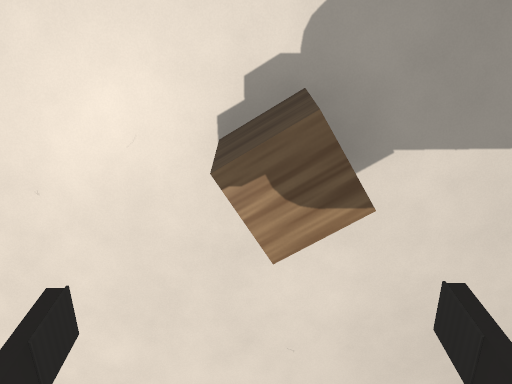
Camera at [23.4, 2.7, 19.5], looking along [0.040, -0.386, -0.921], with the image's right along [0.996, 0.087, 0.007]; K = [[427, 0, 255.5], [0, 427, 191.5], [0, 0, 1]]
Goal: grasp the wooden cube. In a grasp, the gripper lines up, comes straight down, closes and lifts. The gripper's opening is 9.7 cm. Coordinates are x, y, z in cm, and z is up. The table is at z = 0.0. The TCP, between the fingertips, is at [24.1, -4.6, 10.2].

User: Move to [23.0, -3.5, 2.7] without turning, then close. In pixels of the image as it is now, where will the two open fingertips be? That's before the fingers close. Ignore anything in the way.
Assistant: [114, 171] and [346, 168]

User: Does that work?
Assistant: No

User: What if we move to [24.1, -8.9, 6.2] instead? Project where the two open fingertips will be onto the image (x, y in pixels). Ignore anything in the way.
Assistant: [122, 334] and [369, 331]

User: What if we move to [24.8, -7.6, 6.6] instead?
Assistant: [135, 314] and [395, 311]

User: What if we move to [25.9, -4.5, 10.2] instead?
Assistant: [139, 313] and [500, 308]

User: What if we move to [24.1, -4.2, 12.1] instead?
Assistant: [40, 348] and [475, 343]

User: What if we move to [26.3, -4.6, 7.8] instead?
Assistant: [172, 266] and [474, 263]

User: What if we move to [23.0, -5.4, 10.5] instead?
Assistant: [30, 340] and [393, 335]

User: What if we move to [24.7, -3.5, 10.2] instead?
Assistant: [92, 276] and [469, 271]
